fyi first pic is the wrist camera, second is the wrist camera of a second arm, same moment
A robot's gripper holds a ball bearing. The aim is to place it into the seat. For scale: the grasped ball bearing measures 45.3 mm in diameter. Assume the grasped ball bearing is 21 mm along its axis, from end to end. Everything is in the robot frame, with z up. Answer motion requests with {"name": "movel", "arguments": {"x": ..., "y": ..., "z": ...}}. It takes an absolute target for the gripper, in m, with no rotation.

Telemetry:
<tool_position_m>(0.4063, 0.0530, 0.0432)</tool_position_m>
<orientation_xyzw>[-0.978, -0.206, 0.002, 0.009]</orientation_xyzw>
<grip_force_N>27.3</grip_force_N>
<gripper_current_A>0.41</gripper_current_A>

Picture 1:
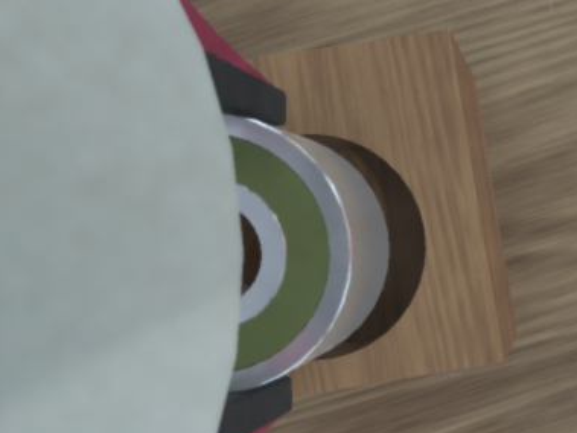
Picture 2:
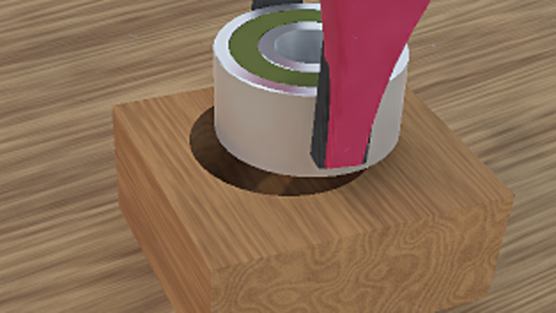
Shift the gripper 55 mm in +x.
{"name": "movel", "arguments": {"x": 0.4613, "y": 0.0530, "z": 0.0432}}
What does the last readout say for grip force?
27.3 N
